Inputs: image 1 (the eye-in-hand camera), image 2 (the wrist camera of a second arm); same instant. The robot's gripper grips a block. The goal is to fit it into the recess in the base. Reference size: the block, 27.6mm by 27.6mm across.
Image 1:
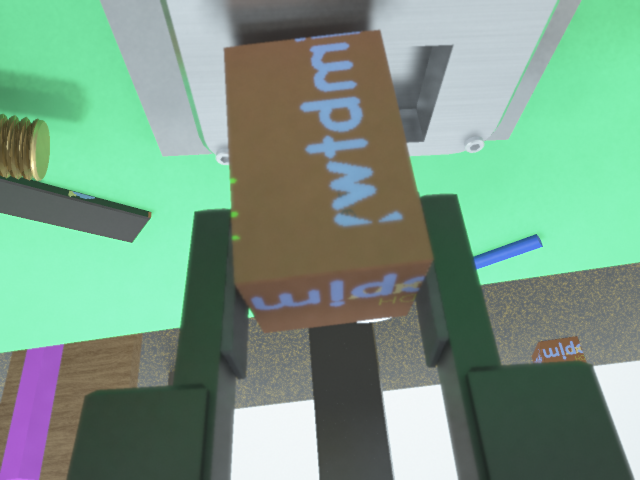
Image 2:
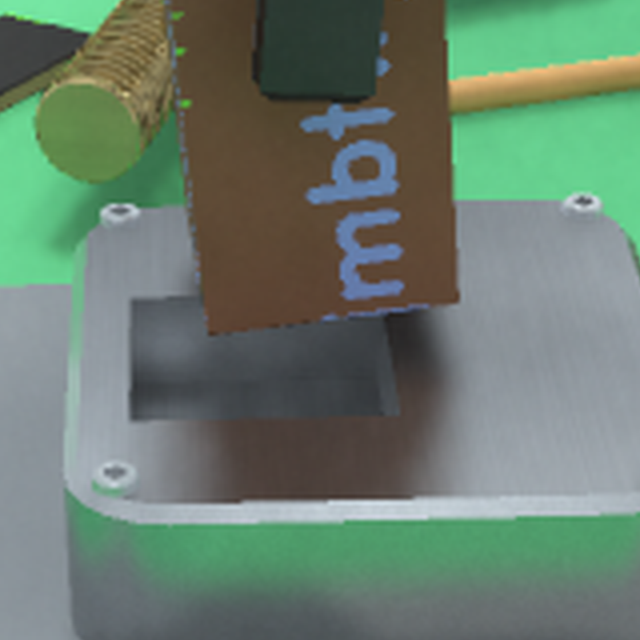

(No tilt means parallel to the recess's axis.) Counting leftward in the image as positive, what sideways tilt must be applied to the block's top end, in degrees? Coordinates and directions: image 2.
-5°
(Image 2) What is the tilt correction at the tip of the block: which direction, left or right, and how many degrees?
Left, 5°
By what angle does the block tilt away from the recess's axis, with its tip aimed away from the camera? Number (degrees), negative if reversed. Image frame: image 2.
2
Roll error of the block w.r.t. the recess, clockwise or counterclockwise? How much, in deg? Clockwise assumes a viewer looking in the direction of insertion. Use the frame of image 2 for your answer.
Counterclockwise, 4 degrees
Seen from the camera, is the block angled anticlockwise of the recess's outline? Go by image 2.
Yes
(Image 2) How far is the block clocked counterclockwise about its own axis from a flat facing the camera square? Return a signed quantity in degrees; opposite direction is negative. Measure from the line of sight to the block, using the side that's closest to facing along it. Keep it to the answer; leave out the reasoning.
5
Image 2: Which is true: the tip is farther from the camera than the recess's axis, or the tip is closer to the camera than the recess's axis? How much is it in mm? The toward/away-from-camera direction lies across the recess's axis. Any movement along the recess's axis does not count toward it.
Farther, 15 mm
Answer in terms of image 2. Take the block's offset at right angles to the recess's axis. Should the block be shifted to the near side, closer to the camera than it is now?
Yes
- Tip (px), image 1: [306, 91]
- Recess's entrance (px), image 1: [373, 101]
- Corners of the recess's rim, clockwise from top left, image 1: [308, 50], [453, 44], [424, 141], [308, 147]
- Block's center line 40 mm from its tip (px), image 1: [331, 277]
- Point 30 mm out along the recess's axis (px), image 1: [394, 217]
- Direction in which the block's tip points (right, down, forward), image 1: [-0.12, -0.90, 0.42]
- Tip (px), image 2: [318, 261]
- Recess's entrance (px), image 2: [259, 354]
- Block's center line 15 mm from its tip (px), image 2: [308, 141]
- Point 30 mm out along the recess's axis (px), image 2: [258, 95]
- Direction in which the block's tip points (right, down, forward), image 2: [0.09, 0.81, 0.58]
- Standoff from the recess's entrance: 4 mm
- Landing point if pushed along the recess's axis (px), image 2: [318, 291]
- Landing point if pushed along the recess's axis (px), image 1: [305, 78]
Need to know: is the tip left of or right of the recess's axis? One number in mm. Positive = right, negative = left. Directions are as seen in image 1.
-14
